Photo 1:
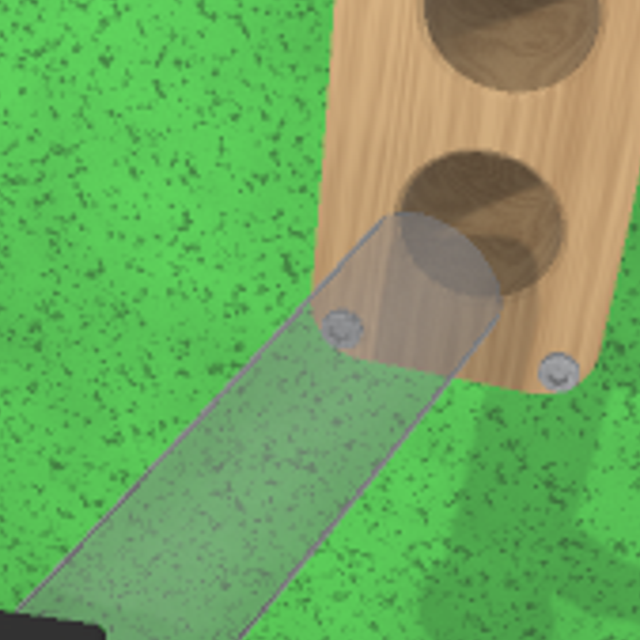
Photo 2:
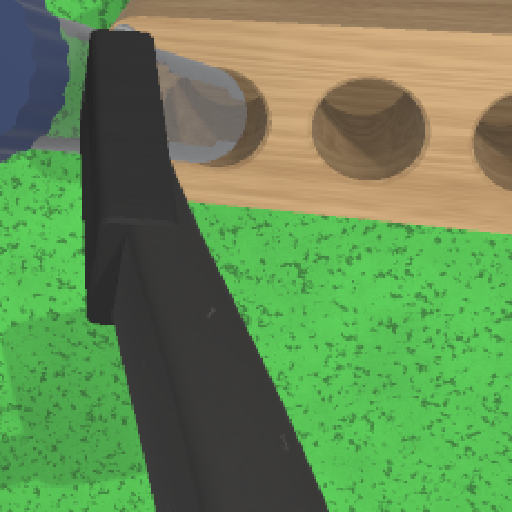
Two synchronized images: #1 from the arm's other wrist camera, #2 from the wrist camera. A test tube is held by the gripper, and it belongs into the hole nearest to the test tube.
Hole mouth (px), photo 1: [479, 230]
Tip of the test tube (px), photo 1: [436, 272]
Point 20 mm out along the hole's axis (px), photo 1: [462, 301]
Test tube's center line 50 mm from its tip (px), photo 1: [227, 516]
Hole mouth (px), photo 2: [213, 119]
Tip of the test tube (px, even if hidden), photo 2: [199, 113]
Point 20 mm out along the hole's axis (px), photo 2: [204, 149]
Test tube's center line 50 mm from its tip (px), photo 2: [112, 96]
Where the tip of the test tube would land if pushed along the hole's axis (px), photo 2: [204, 99]
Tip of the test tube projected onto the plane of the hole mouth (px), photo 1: [446, 237]
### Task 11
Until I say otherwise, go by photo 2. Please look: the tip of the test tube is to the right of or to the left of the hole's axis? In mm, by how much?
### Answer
Left, 3.4 mm
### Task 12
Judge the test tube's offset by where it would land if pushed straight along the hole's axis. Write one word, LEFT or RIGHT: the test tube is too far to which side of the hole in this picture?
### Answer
LEFT
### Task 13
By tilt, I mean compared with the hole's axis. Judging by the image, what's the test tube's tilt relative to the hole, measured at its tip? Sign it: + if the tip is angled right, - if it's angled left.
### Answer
18°
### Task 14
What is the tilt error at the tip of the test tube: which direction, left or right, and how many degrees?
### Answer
Right, 18°
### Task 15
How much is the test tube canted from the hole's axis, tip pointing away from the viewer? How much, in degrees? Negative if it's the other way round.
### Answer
17
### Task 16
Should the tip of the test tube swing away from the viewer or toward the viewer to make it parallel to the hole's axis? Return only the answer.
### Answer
Toward
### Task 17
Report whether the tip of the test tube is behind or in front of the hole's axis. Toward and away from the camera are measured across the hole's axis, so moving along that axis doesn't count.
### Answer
In front
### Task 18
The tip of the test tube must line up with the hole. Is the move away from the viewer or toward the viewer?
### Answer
Away
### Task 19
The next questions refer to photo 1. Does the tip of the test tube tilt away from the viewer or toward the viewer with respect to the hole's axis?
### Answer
Toward
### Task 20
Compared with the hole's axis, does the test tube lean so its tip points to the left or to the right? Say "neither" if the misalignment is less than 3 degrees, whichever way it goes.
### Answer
Right
